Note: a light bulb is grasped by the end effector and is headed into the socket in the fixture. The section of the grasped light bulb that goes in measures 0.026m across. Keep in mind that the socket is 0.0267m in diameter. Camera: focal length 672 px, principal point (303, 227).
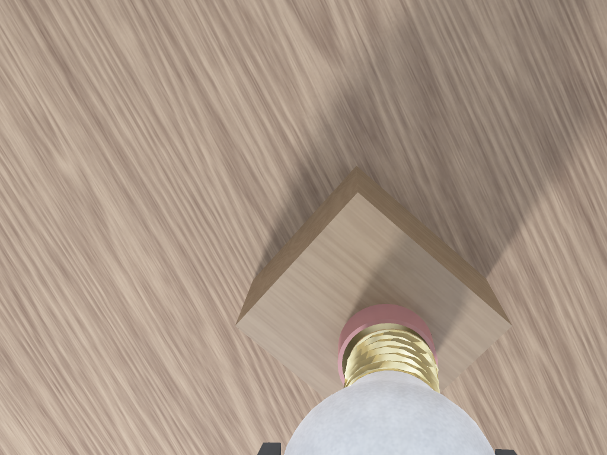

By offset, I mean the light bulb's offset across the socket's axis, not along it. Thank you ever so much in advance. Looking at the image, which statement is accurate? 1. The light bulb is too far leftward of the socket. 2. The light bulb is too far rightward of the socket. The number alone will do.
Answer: 2

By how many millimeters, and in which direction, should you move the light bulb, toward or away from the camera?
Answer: 1.9 mm away from the camera

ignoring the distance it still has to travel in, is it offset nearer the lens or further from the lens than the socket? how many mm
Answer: nearer the lens, 1.9 mm

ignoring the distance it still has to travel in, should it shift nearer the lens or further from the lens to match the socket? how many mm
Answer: further from the lens, 1.9 mm

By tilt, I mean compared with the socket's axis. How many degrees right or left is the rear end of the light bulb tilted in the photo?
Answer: 4.0° left.

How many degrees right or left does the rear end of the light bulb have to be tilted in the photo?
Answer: 4.0° right.

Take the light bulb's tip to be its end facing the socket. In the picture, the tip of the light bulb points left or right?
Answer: right
